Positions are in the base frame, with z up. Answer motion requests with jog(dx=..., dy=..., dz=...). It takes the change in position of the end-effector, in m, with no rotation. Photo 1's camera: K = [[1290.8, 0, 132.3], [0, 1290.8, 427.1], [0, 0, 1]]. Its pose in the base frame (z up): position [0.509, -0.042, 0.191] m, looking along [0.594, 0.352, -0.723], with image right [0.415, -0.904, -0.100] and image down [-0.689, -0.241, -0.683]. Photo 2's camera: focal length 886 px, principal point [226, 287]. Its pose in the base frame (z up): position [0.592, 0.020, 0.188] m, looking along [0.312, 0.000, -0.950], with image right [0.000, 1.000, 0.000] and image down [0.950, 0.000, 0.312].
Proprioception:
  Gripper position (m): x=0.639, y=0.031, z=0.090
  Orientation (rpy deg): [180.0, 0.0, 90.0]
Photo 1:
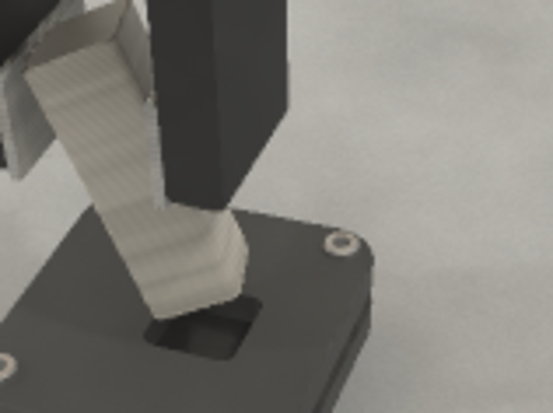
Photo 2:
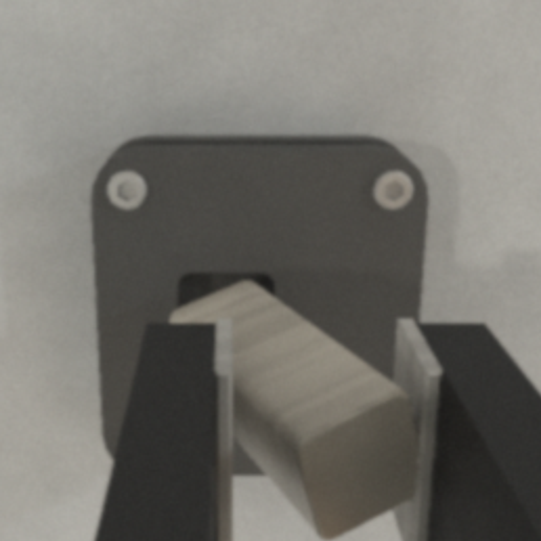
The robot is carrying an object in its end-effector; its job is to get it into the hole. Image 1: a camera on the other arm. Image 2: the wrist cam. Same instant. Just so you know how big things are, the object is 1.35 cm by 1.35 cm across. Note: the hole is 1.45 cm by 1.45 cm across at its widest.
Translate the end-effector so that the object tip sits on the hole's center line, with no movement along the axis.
jog(dx=0.000, dy=0.000, dz=0.000)
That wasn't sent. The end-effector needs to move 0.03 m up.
jog(dx=0.000, dy=0.000, dz=0.030)
